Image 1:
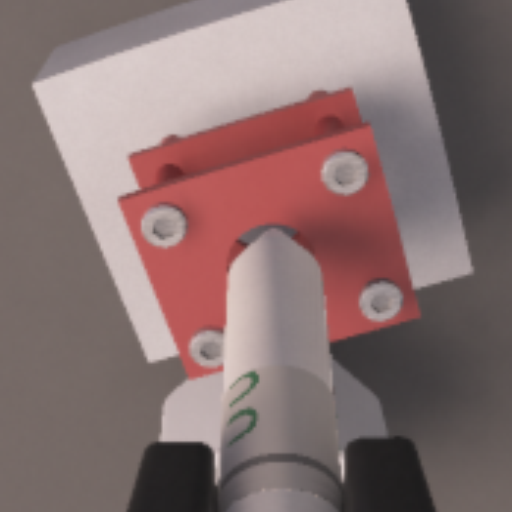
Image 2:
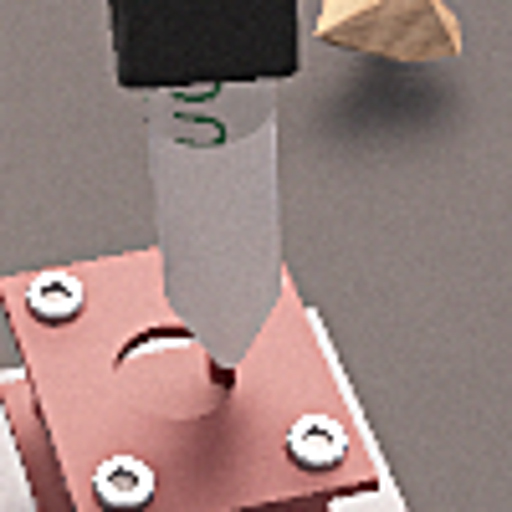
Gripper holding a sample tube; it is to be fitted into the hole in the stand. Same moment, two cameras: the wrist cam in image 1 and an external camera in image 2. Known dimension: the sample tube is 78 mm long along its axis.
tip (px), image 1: [273, 238]
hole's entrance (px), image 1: [271, 264]
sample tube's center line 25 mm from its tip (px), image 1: [276, 338]
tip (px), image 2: [228, 357]
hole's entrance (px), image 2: [175, 371]
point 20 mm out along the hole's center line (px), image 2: [184, 252]
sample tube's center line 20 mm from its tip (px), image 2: [219, 232]
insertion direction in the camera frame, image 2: [-0.03, 0.69, 0.73]
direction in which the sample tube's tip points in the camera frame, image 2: [0.09, 0.71, 0.70]
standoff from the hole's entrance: 2.8 mm
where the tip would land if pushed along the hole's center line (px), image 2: [227, 373]
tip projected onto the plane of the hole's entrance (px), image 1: [272, 230]
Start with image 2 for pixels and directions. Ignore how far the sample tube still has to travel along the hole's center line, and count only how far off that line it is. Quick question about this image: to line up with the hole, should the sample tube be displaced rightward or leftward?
It should be displaced leftward.
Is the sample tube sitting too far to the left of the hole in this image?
No
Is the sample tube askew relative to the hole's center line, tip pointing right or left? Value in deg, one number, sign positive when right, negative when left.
7
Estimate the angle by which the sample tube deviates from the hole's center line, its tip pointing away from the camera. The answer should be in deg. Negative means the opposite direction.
-2
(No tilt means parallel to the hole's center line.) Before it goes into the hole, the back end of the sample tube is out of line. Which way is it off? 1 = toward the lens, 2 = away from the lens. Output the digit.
2
